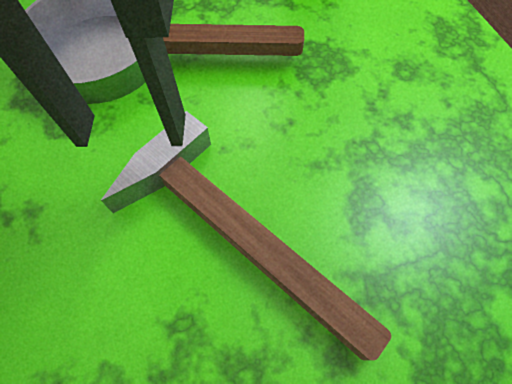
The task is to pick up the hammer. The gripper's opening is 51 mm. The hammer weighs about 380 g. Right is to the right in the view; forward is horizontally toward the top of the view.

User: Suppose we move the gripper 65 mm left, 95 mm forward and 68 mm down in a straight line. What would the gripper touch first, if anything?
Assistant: The pan
